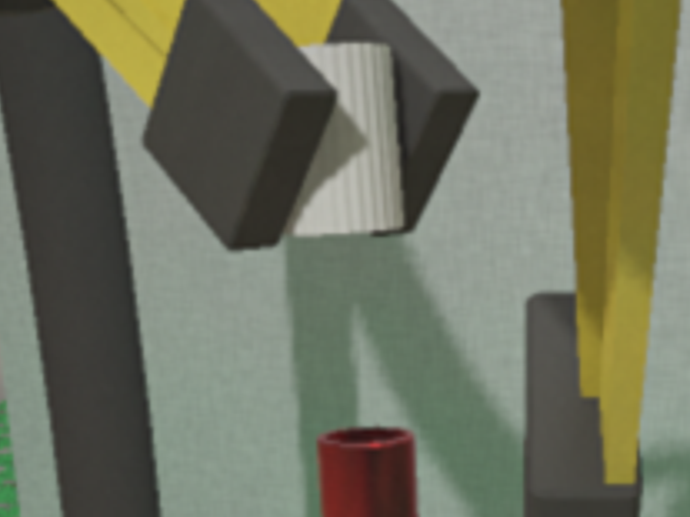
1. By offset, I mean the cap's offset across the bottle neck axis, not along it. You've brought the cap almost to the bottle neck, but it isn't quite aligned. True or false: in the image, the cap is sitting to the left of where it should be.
True
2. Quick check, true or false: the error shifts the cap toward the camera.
False
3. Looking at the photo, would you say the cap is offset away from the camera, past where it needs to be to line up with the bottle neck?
Yes
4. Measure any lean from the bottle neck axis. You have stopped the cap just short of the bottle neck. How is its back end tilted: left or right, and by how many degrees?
Left, 2°
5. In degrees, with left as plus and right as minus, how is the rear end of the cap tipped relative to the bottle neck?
+2°
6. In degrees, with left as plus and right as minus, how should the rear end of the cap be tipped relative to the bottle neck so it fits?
-2°
